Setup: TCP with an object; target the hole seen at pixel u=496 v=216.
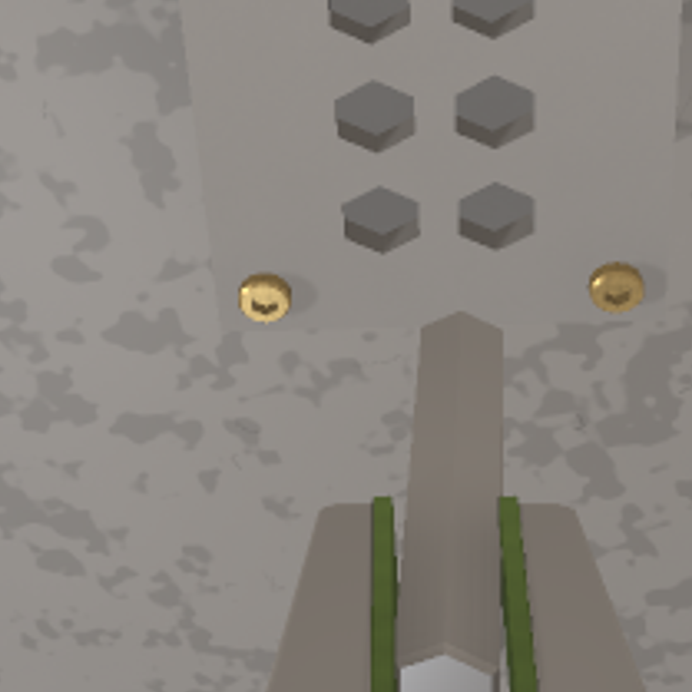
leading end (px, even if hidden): (462, 343)
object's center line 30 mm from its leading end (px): (449, 621)
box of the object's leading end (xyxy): [427, 313, 498, 372]
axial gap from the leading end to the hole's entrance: 21 mm
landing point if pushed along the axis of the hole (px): (449, 202)
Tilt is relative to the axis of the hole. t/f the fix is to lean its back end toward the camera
false
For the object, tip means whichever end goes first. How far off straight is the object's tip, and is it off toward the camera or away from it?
2°, away from the camera
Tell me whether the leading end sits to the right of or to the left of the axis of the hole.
left
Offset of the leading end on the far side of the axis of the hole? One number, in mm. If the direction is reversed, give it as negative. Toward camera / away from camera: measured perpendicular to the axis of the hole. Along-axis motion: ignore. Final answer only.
-3
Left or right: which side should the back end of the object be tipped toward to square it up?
Right
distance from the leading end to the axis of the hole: 5 mm
